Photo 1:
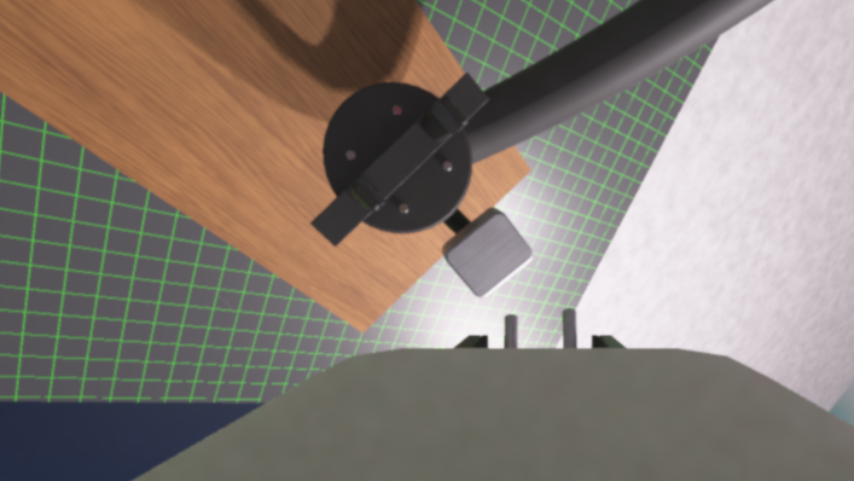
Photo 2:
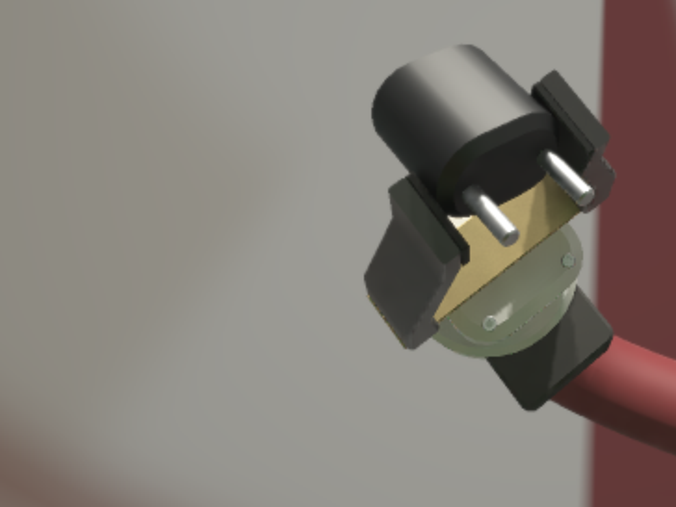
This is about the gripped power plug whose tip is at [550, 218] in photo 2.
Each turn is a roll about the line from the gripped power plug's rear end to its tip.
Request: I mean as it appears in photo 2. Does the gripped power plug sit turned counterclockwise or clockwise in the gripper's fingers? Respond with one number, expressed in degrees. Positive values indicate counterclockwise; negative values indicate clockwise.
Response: -17.2
